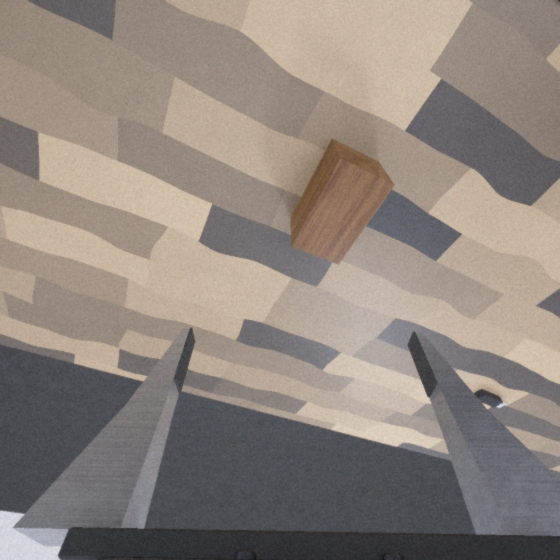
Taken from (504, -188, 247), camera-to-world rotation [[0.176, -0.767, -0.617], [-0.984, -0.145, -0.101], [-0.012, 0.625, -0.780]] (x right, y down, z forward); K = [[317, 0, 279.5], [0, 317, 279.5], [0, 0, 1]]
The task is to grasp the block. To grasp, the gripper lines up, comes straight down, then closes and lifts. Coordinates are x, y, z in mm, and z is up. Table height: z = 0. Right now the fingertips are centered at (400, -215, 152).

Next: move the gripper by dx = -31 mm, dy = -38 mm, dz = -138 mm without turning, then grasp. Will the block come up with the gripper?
No.
